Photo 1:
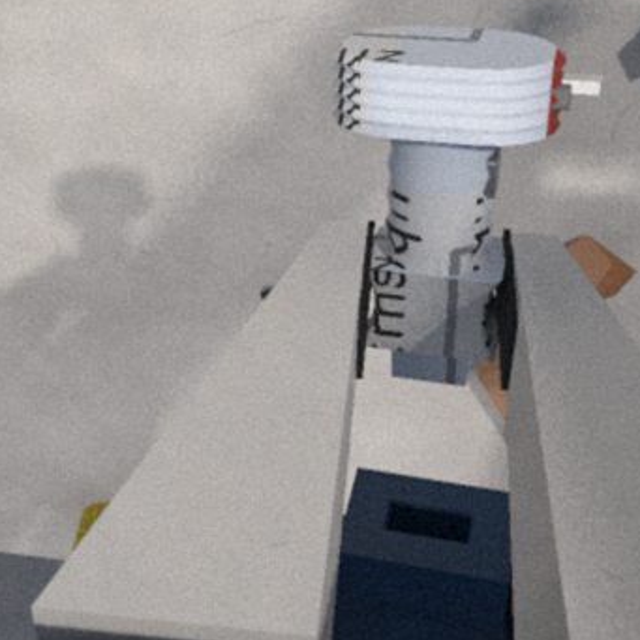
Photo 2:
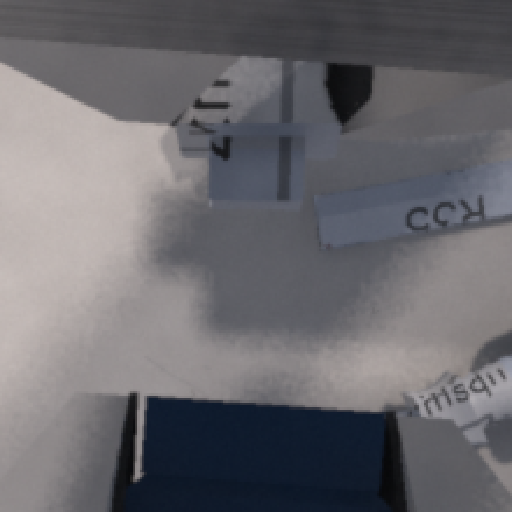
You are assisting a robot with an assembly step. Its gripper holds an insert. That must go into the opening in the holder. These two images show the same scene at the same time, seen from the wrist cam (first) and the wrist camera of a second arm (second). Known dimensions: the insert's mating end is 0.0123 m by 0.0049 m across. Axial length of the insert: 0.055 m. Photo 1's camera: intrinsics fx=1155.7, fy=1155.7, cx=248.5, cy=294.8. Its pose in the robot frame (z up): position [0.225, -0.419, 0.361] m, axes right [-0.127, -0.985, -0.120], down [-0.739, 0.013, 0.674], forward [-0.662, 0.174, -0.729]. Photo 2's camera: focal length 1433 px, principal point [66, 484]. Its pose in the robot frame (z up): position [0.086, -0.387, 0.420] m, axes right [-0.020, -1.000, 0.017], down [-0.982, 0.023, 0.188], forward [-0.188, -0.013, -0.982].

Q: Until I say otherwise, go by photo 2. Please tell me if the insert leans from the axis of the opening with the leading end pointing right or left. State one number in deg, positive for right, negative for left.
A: 2

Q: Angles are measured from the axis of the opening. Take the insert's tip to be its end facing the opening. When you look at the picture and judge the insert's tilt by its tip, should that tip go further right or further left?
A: The tip should go further left.

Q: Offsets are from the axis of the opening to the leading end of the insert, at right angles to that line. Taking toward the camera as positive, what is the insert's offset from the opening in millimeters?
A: -6.5 mm

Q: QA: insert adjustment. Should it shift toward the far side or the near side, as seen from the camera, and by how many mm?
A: Near side, 6.5 mm

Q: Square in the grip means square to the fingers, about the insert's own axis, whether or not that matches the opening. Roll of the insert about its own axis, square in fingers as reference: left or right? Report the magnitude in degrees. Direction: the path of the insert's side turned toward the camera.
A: Left, 9 degrees

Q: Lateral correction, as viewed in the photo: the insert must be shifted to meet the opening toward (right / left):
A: Right

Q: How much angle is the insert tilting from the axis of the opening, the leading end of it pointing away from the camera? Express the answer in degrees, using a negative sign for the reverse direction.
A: -5

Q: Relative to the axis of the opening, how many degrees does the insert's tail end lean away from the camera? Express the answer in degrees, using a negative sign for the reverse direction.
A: 5
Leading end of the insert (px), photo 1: [430, 374]
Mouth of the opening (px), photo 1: [429, 521]
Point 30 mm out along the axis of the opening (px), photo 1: [443, 384]
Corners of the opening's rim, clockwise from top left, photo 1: [391, 501], [471, 515], [468, 542], [385, 528]
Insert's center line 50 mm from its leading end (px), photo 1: [446, 81]
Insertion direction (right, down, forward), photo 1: [0.01, 0.83, 0.56]
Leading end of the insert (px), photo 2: [255, 205]
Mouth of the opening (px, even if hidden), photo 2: [261, 406]
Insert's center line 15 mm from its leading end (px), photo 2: [259, 93]
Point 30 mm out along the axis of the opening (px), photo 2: [280, 171]
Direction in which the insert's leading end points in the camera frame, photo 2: [-0.04, 1.00, -0.05]
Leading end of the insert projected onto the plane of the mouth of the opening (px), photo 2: [239, 406]
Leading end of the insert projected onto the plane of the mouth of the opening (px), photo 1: [418, 493]
